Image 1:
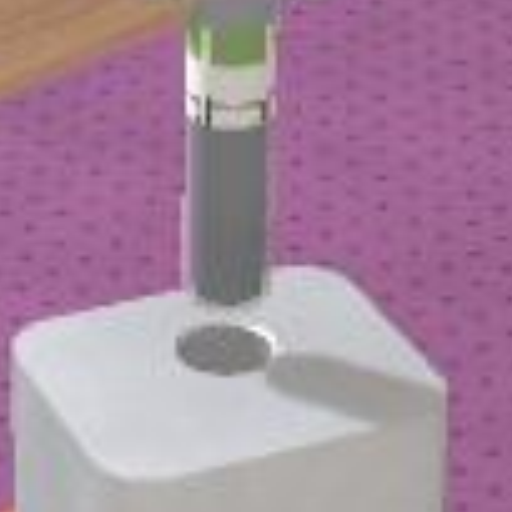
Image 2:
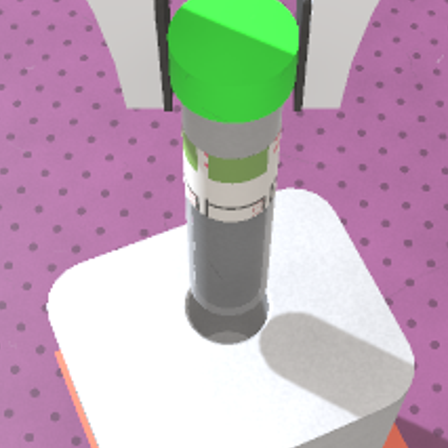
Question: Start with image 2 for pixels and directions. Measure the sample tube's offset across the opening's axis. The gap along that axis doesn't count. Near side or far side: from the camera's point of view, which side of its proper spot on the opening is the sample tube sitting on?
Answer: Near side
